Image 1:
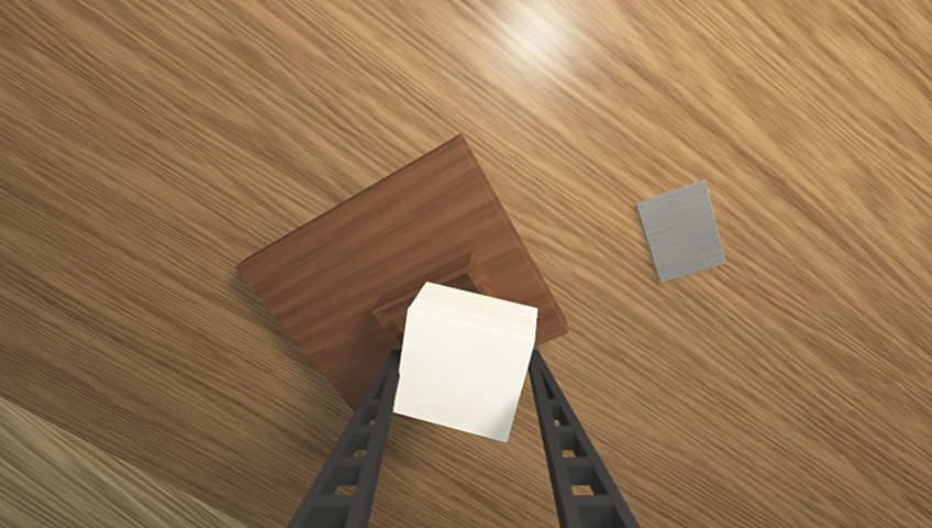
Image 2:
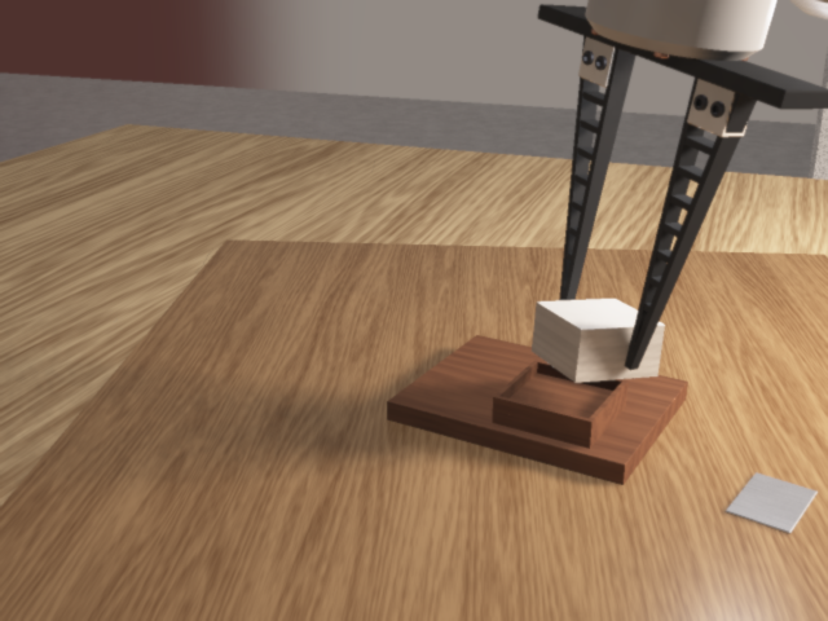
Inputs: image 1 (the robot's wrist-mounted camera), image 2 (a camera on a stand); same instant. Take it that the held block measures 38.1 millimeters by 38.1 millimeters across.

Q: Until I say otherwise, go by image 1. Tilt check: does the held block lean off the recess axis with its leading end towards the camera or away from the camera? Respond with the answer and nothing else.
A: Away

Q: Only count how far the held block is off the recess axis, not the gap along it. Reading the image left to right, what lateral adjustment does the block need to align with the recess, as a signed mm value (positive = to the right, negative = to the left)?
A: -9.0 mm

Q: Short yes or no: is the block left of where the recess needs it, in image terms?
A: No

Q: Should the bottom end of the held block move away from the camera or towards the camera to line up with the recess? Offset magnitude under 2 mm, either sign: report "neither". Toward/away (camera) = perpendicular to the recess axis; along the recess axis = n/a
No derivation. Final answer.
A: Away

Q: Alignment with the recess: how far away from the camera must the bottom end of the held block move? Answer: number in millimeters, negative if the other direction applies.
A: 9.1

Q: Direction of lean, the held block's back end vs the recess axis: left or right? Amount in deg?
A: Left, 3.7 deg

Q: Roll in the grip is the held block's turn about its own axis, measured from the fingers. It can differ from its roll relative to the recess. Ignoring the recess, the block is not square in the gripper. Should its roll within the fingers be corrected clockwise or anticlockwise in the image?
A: Anticlockwise
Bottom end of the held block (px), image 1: (471, 343)
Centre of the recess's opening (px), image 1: (448, 334)
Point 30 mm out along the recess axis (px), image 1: (433, 385)
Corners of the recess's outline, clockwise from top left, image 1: (378, 313), (466, 272), (518, 354), (432, 387)
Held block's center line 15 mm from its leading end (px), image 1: (463, 366)
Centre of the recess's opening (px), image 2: (561, 388)
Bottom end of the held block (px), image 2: (592, 363)
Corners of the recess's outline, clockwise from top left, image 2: (499, 396), (537, 362), (622, 381), (589, 418)
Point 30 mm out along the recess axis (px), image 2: (565, 323)
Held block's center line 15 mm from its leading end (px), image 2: (597, 329)
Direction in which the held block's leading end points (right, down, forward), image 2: [-0.06, 0.96, 0.28]
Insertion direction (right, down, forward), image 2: [0.00, 0.93, 0.37]
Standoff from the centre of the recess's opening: 14.5 mm
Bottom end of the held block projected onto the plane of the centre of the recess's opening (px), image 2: (590, 394)
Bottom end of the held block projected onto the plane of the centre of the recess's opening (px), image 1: (476, 320)
